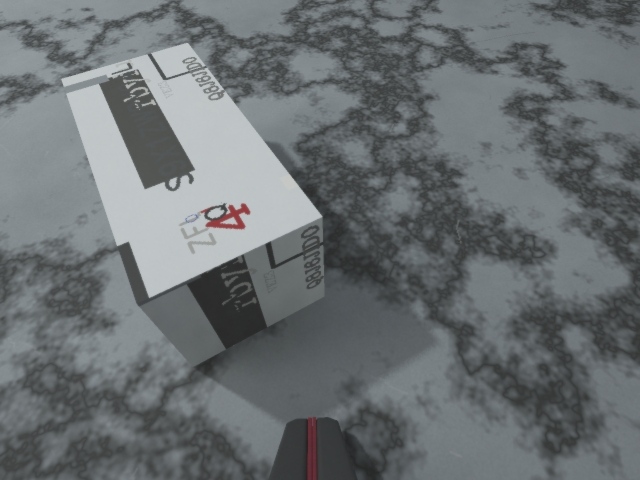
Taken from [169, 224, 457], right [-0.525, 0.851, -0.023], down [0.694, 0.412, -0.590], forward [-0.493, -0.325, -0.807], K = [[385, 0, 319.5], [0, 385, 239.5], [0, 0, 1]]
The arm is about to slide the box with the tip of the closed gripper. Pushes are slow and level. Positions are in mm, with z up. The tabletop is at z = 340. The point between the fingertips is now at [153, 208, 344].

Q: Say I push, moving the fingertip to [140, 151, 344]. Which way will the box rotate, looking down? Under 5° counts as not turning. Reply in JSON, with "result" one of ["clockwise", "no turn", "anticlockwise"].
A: {"result": "clockwise"}

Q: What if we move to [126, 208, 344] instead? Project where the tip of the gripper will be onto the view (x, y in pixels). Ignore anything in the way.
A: [360, 338]

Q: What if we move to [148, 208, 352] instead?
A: [323, 396]
